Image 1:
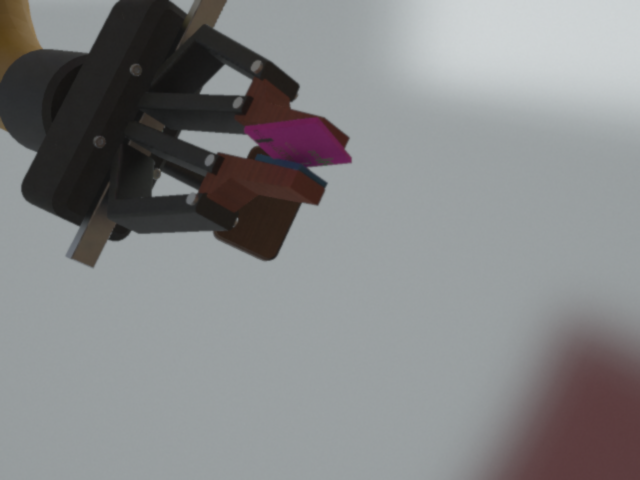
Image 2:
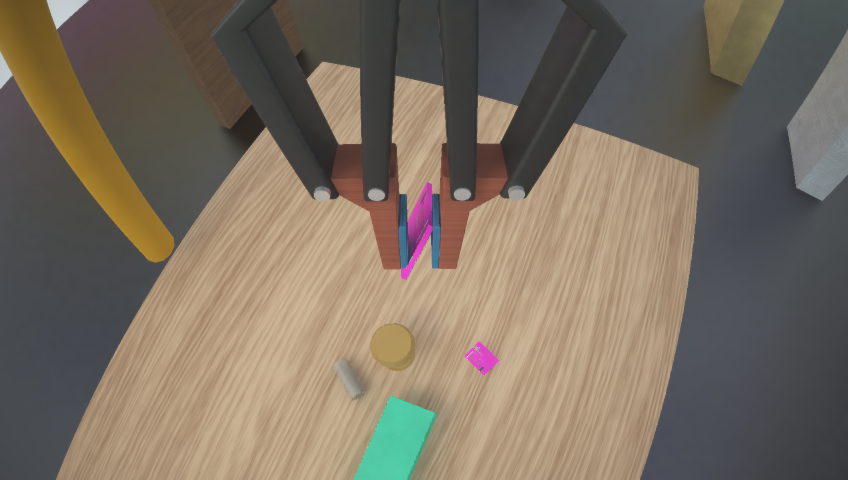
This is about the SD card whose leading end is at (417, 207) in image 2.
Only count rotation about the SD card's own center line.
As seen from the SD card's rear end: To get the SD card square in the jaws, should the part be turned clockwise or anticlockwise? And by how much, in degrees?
24° anticlockwise
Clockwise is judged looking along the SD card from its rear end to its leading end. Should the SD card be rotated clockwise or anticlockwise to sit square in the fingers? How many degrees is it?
24° anticlockwise
